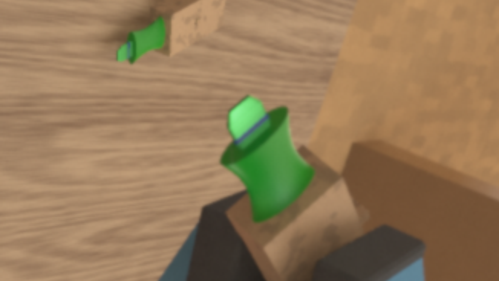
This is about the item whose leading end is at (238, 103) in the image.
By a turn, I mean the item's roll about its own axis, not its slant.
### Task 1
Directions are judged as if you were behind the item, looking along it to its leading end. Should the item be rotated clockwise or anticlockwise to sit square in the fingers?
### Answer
clockwise

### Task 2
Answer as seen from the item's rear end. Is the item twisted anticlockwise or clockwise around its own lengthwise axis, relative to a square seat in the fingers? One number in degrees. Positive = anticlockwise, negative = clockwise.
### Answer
17
